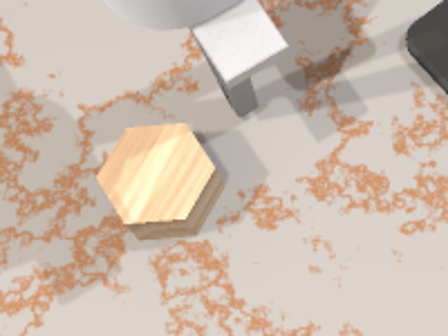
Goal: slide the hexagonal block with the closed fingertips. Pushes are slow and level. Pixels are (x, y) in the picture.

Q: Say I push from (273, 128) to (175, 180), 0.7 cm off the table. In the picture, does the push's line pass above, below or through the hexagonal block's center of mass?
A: Through it

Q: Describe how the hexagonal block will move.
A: It slides along with almost no turn.
